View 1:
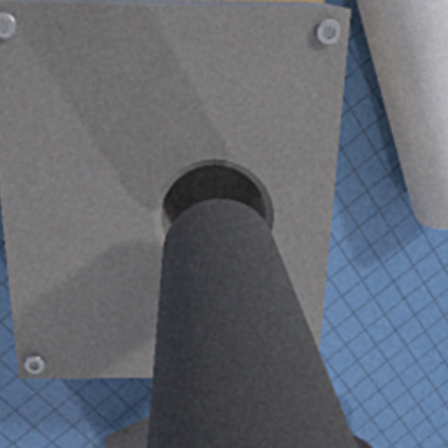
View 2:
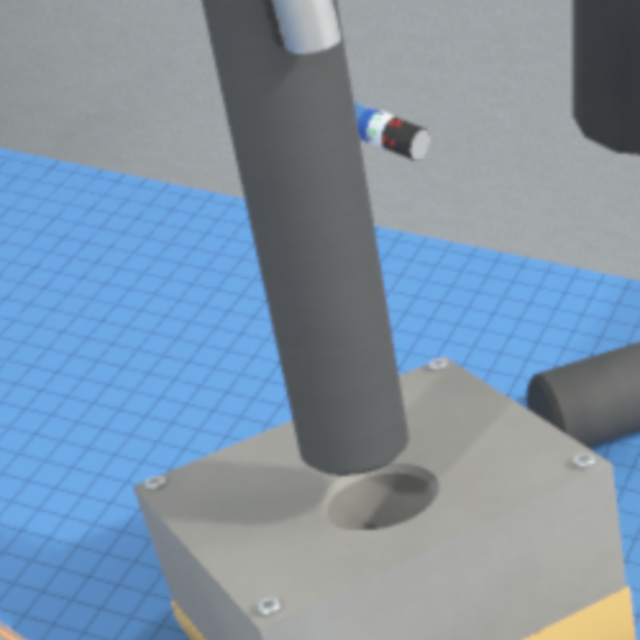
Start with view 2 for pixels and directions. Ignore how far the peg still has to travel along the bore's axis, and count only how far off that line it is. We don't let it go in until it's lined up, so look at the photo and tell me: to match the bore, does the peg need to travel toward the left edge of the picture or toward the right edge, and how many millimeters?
Toward the right edge, 3.3 mm

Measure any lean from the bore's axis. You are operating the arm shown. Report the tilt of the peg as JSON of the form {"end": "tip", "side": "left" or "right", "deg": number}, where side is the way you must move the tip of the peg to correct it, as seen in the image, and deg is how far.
{"end": "tip", "side": "right", "deg": 2}

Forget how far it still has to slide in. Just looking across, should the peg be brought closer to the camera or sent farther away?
farther away

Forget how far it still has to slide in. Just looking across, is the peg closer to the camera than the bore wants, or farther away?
closer
